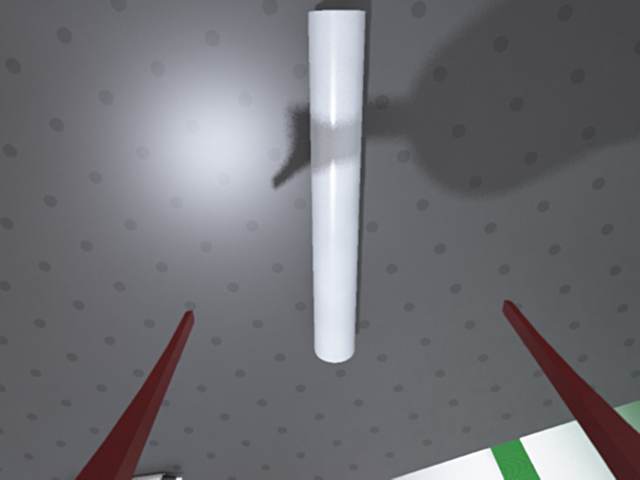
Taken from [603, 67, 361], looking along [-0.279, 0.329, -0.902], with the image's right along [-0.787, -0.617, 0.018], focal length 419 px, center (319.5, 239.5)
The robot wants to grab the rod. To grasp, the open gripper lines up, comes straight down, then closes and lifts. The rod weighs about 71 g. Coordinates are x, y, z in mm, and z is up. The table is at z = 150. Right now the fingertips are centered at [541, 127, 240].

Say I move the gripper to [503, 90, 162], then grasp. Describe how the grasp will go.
A finger hits the rod on the way in.

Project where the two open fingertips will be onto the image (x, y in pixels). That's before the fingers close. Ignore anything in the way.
[334, 213] and [544, 207]

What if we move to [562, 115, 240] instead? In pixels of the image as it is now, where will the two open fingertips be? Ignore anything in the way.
[156, 258] and [487, 248]

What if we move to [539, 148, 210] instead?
[189, 309] and [440, 301]

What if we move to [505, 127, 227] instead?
[280, 342] and [550, 333]

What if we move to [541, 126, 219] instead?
[207, 283] and [482, 274]
